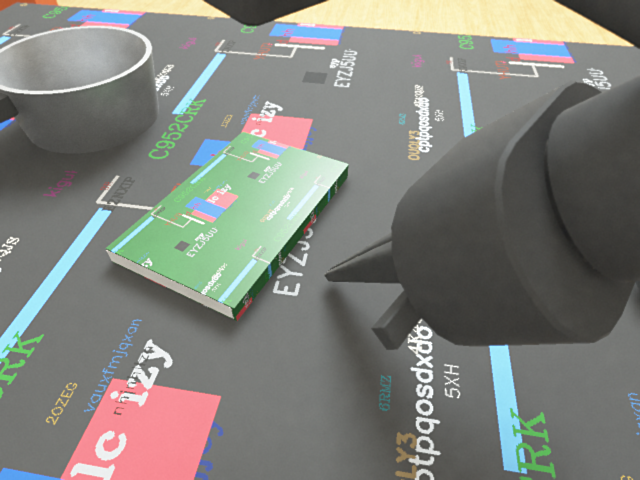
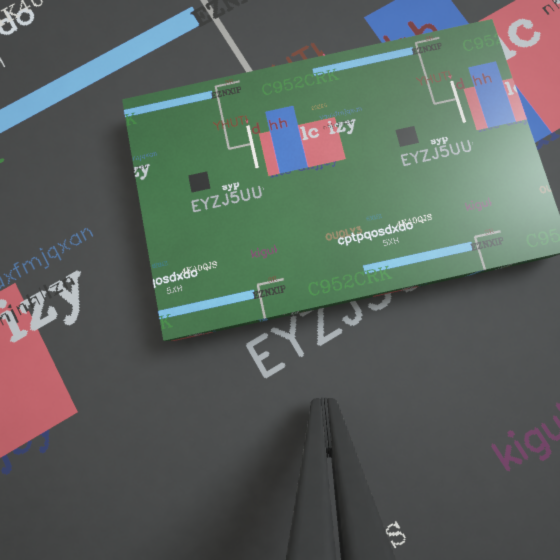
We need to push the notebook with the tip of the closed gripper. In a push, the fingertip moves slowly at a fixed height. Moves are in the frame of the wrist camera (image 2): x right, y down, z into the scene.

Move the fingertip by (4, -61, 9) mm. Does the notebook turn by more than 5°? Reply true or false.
false

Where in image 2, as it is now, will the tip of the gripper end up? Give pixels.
(331, 219)

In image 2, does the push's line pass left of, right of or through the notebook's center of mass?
Through it
